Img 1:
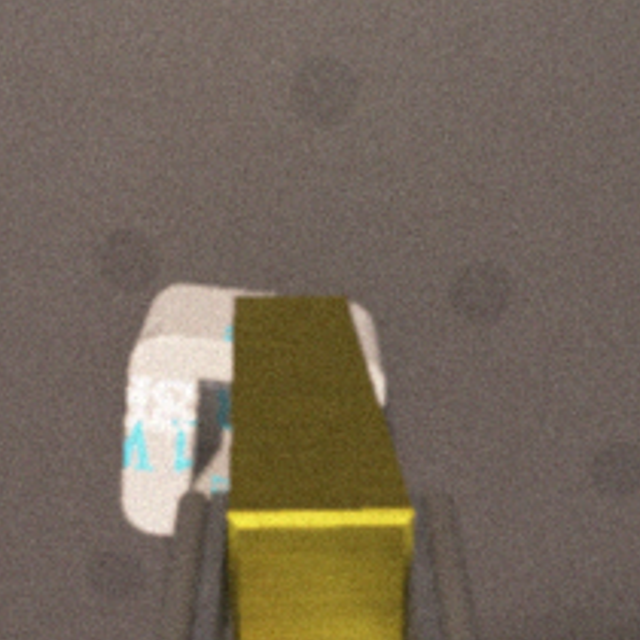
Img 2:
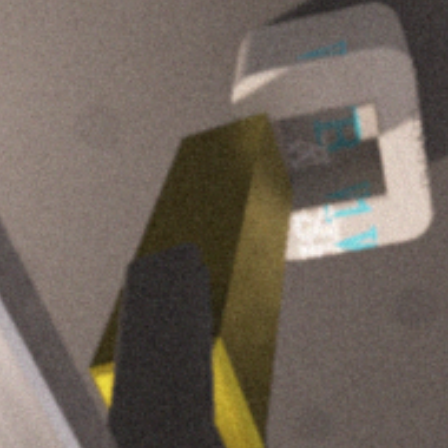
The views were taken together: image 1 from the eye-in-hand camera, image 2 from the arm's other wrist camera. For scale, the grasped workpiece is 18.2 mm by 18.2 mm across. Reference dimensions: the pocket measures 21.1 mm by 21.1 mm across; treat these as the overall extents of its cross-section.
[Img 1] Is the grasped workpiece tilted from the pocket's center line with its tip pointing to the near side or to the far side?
far side

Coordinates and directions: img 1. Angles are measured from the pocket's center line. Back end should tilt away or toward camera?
away

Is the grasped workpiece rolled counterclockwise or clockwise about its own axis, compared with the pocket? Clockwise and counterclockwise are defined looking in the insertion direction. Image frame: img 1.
counterclockwise

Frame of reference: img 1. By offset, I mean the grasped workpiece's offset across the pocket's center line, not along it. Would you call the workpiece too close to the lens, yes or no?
Yes

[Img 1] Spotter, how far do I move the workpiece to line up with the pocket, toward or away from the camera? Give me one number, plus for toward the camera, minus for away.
-18.3 mm

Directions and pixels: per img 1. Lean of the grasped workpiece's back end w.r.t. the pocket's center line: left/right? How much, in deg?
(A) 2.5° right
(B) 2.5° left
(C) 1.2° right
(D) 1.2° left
A

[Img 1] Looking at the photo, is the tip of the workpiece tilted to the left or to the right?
To the left.
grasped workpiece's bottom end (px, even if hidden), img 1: [289, 348]
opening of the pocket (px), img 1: [254, 445]
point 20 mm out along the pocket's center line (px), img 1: [249, 492]
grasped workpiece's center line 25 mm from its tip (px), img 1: [295, 396]
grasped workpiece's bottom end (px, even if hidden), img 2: [238, 163]
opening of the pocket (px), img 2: [330, 160]
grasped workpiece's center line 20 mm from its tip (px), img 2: [229, 201]
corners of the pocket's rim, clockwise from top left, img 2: [270, 123], [373, 101], [388, 196], [290, 214]
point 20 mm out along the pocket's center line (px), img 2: [333, 201]
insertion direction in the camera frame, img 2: [0.09, -0.54, 0.84]
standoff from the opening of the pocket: 2.3 mm
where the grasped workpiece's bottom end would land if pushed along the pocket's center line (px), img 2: [239, 158]
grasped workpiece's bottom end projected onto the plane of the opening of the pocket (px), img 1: [290, 344]
